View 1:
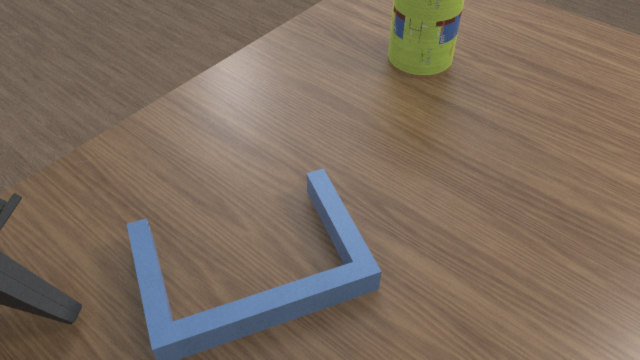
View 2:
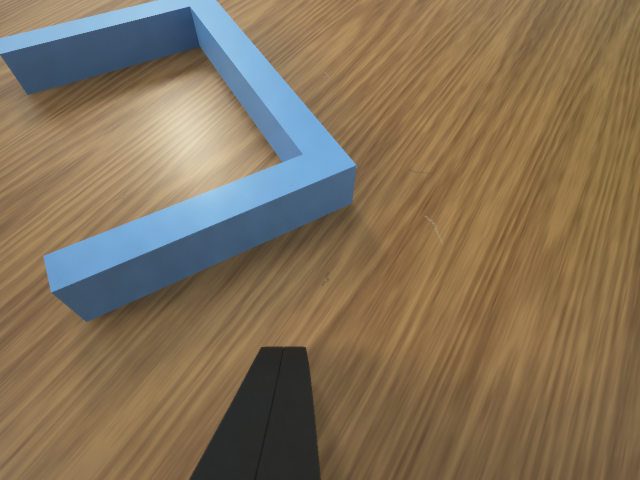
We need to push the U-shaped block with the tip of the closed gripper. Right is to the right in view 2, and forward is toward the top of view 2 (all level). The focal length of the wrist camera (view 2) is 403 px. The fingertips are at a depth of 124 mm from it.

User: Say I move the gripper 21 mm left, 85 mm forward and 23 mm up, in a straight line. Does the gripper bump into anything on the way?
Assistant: Yes
